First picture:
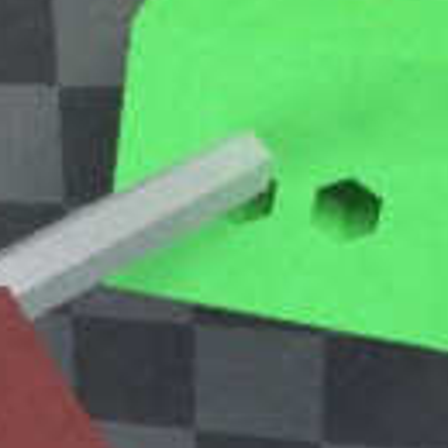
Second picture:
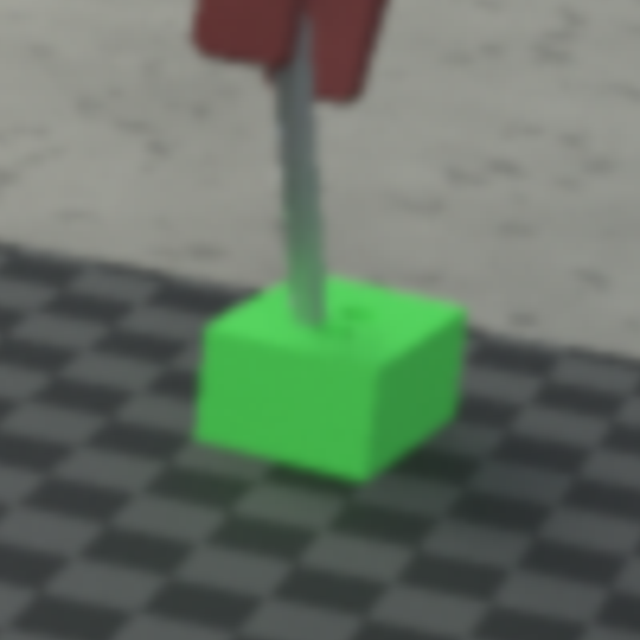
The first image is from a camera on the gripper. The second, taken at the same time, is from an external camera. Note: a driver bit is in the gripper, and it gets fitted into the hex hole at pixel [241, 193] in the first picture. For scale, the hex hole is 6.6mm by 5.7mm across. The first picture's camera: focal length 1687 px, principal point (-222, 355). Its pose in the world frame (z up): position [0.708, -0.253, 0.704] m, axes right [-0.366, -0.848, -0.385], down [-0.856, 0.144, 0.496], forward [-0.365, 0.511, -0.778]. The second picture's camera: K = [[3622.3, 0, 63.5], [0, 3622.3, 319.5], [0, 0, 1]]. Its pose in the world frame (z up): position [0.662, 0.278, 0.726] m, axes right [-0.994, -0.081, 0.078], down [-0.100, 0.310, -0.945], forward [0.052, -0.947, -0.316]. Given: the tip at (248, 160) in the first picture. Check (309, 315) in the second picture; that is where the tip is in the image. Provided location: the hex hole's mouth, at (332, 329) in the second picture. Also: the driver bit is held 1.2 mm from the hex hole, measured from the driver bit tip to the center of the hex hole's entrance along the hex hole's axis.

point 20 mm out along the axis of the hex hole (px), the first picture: (198, 299)
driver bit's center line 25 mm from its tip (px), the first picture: (53, 265)
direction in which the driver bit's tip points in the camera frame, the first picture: [0.76, -0.39, 0.52]
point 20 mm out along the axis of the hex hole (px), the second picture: (346, 195)
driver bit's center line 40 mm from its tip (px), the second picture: (294, 102)
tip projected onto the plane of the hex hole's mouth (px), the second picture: (308, 323)
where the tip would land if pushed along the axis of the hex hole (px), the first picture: (251, 154)

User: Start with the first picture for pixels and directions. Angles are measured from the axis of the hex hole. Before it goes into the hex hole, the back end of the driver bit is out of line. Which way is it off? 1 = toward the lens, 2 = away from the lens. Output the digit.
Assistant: 2

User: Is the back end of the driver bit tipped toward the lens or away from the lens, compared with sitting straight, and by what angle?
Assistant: Away from the lens, 9°

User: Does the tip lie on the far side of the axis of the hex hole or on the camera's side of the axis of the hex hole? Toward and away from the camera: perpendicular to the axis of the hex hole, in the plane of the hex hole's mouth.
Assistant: camera's side

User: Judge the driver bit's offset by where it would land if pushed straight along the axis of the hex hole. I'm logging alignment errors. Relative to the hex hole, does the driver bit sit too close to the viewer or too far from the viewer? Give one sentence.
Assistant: It sits too close to the viewer.

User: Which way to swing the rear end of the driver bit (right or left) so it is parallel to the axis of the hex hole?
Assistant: right

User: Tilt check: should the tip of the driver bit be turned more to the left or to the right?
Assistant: left

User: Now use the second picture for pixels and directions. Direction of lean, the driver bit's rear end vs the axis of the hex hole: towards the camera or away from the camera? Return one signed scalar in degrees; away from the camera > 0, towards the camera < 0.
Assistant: -26

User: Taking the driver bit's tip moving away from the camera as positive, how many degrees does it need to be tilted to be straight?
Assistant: -26°

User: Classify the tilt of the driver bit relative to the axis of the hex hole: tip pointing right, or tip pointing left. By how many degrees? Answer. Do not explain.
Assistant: right, 7°
